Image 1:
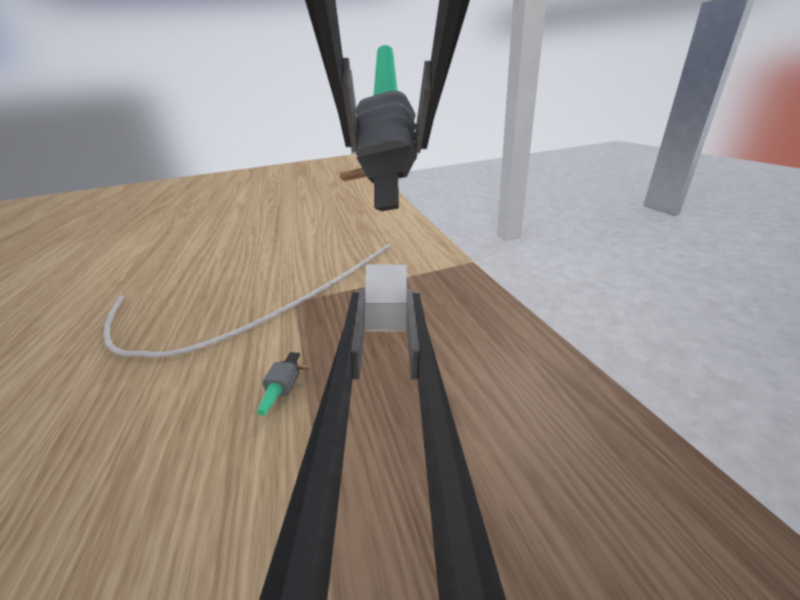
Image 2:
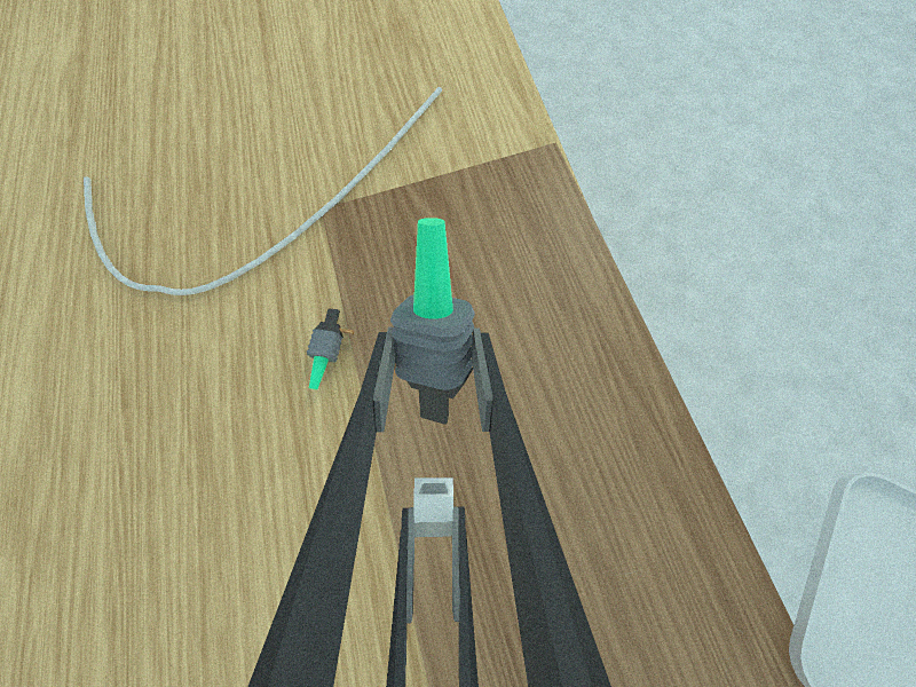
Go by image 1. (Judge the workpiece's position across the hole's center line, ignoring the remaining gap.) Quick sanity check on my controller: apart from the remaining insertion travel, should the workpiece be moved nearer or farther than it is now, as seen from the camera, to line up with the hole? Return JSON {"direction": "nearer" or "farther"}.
{"direction": "nearer"}

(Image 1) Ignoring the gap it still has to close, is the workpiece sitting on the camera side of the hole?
No

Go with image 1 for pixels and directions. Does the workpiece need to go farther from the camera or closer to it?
Closer to the camera, by 8 mm.

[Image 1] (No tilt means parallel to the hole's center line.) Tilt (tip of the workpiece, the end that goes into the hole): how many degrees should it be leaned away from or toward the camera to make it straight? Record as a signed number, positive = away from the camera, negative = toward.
-3.2°

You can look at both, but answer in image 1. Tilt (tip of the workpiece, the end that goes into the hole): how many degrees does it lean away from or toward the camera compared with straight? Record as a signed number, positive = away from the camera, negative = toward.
3.2°
